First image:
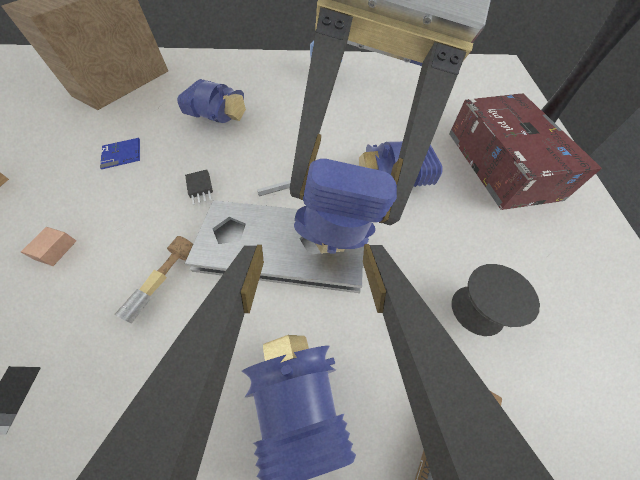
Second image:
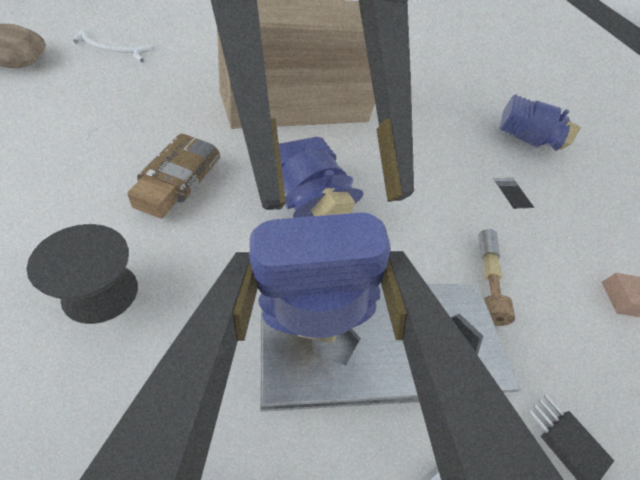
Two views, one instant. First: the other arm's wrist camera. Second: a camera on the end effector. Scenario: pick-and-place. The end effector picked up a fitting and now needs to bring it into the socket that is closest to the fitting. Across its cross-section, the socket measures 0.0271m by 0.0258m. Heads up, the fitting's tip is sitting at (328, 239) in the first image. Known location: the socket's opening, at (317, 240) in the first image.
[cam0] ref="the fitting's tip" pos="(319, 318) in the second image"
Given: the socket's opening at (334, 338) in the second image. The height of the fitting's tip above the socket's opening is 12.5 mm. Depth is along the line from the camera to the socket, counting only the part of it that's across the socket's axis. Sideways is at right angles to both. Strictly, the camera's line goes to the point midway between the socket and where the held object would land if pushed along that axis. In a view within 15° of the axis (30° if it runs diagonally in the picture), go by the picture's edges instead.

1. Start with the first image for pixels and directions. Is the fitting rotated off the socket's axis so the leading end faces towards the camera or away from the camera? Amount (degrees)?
2° away

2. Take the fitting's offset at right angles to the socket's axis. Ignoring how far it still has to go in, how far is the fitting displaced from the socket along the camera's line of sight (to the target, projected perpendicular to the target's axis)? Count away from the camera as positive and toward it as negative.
-6 mm

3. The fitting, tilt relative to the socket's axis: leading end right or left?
left

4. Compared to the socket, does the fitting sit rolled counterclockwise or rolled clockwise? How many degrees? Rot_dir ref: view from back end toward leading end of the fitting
1° counterclockwise

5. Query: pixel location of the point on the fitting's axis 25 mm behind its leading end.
(336, 219)

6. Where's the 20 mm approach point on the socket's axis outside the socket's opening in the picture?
(317, 225)

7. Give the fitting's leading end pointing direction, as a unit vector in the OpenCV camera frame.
[-0.16, 0.51, 0.85]

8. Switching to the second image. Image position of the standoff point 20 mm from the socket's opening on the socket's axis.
(343, 322)

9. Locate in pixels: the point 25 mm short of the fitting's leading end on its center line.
(319, 293)

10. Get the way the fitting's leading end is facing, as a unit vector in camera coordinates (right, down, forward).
[0.00, 0.61, 0.80]

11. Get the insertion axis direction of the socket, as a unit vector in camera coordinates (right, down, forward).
[-0.18, 0.60, 0.78]

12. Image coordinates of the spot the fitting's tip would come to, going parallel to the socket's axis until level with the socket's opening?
(315, 329)

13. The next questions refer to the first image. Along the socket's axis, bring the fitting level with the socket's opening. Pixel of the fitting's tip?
(328, 247)
